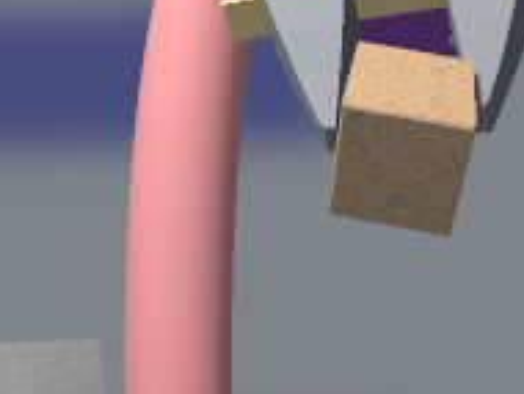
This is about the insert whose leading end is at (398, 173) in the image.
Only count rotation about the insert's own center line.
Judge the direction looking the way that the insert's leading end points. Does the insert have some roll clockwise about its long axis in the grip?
no
